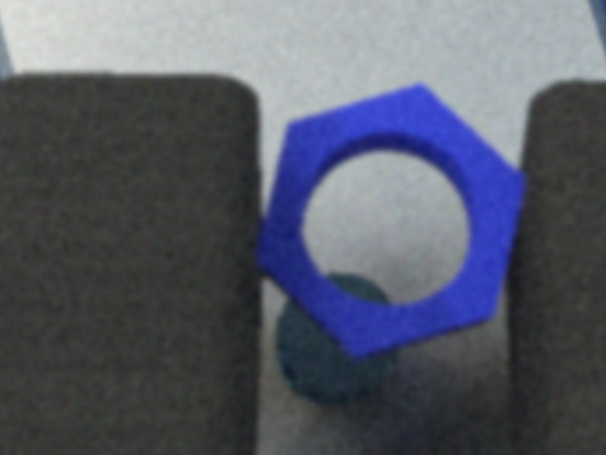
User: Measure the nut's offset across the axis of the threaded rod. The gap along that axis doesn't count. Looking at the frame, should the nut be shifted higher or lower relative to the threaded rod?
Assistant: Lower
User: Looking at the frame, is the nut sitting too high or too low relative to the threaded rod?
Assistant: Too high
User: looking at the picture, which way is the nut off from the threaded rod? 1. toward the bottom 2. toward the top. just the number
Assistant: 2
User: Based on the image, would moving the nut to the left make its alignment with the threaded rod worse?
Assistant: No
